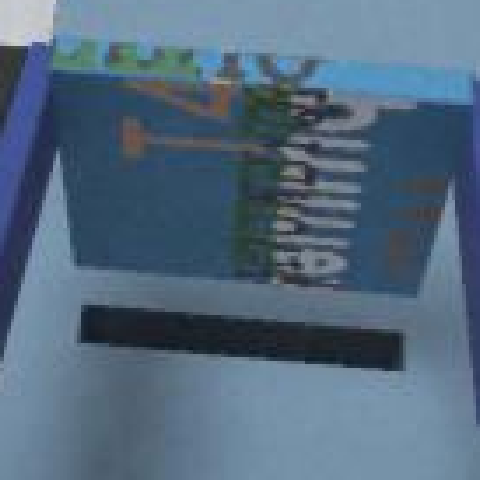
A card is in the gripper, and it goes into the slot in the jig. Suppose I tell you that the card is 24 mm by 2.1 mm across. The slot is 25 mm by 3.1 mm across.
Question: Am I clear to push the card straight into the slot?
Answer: Yes. It's lined up and straight, so guide it straight in.
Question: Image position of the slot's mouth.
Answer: (241, 337)
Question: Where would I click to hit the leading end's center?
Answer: (246, 268)
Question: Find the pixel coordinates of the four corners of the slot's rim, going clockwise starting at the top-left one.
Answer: (82, 303), (405, 332), (403, 372), (77, 342)
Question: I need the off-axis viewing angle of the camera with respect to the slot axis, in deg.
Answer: 18
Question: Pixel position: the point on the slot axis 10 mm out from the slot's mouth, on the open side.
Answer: (245, 293)
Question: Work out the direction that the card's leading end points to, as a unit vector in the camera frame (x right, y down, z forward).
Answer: [-0.02, 0.58, 0.81]
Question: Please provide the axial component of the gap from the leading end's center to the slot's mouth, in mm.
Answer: 16.2
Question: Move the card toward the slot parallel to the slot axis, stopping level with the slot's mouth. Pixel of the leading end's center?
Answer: (240, 342)
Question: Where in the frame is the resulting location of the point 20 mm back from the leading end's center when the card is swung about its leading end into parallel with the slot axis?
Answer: (255, 154)
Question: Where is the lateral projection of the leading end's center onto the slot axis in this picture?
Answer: (247, 263)
